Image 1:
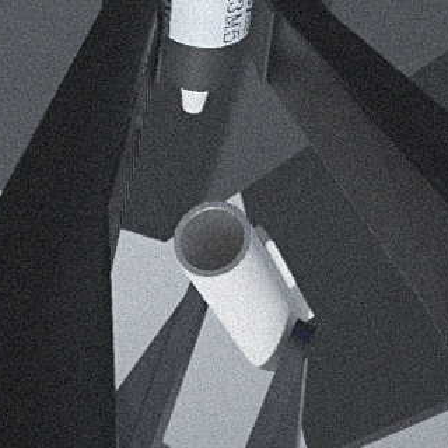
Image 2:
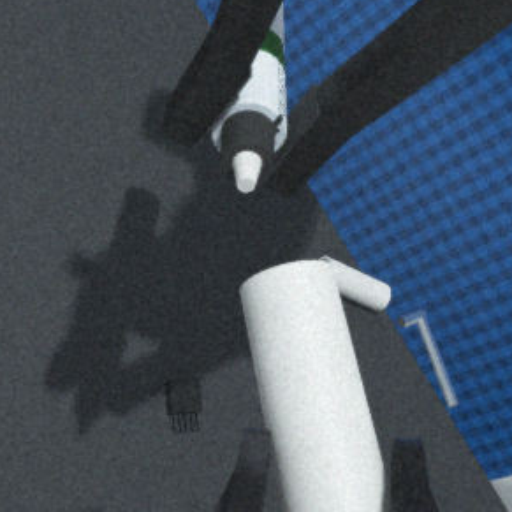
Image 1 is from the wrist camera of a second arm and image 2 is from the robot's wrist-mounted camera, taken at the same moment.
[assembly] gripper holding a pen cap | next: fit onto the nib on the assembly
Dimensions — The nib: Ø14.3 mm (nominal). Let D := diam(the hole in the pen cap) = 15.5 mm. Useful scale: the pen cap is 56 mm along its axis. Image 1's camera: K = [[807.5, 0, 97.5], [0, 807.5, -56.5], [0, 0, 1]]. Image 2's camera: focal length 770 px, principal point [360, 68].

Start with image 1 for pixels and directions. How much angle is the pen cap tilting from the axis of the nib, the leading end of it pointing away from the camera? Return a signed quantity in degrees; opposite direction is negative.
-21
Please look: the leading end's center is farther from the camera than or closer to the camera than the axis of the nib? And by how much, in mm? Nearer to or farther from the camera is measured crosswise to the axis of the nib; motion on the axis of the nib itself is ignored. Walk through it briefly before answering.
Image 1: leading end at [211, 238], nib at [192, 107]
Image 2: leading end at [286, 278], nib at [246, 185]
Let g be the gap along the axis, d the offset away from image 1's camera, and s the offset to the right in image 1
s ≈ 7.5 mm
In image 1 it looks 28.9 mm out along the axis: 0.81 g - 0.59 d + 0.01 s = 28.9
In image 2 it looks 18.3 mm out along the axis: 0.63 g + 0.73 d + 0.26 s = 18.3
Solving: g = 31.9 mm, d = -5.1 mm
Final answer: closer, 5.1 mm
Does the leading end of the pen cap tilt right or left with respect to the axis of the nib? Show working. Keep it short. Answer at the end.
Leading end at [211, 238]
50 mm back along its center line: [268, 325]
If it were straight, that would be at [193, 383]
The difference has a component of 70.8 px right
At about 3.9 px/mm, that's 70.8 / 3.9 = 18.2 mm
Its rear end leans asin(18.2 / 50) = 21° that way, so its leading end points left
Final answer: left
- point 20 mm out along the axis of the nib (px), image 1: [185, 177]
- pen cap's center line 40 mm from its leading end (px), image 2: [335, 496]
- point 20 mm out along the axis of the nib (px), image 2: [243, 244]
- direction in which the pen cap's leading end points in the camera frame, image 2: [-0.26, -0.83, 0.50]
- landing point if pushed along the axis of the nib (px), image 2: [284, 178]
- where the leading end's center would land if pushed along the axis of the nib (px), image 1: [225, 126]
